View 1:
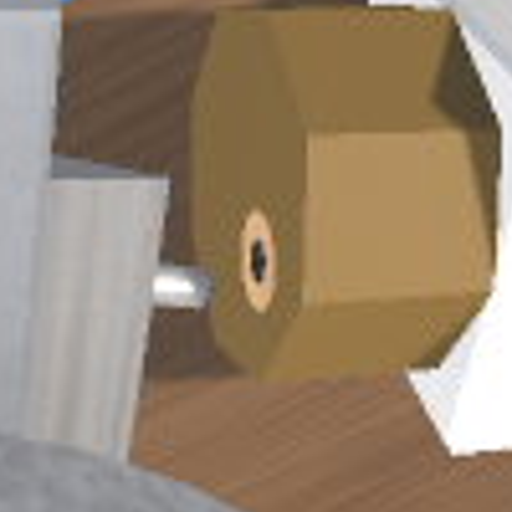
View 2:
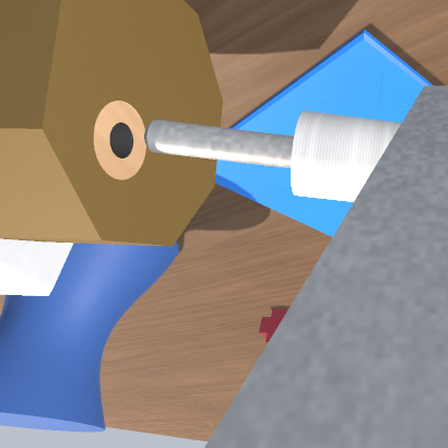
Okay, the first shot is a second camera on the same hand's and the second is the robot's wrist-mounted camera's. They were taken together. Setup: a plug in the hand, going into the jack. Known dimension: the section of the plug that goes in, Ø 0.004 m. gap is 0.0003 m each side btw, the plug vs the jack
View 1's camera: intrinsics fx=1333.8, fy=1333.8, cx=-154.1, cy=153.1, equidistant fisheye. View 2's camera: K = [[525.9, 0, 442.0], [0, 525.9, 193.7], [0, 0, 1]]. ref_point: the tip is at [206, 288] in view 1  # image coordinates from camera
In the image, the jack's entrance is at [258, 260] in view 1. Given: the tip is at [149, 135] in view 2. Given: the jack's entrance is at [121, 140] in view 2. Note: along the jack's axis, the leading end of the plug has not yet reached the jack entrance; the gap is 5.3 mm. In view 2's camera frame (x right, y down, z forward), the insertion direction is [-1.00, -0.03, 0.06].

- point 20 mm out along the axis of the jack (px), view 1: [61, 270]
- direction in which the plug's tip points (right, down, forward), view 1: [0.99, 0.12, 0.11]
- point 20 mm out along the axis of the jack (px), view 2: [276, 143]
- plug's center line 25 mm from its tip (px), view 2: [356, 160]
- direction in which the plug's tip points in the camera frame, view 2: [-0.99, -0.11, -0.09]
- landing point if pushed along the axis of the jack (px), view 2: [107, 134]
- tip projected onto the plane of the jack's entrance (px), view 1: [257, 286]

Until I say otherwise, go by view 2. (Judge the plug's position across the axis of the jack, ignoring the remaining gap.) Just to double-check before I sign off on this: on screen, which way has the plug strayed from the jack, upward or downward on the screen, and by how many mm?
Upward, 0.7 mm

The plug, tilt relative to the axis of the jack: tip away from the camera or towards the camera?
towards

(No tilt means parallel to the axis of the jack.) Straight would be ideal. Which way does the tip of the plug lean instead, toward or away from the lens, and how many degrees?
Toward the lens, 8°

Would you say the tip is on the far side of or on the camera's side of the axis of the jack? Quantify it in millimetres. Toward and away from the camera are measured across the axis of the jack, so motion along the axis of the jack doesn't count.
camera's side, 2.5 mm

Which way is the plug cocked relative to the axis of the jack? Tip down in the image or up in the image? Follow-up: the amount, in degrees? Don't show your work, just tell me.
up, 6°

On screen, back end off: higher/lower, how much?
Lower, 6°

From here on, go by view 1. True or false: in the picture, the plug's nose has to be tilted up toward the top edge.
True
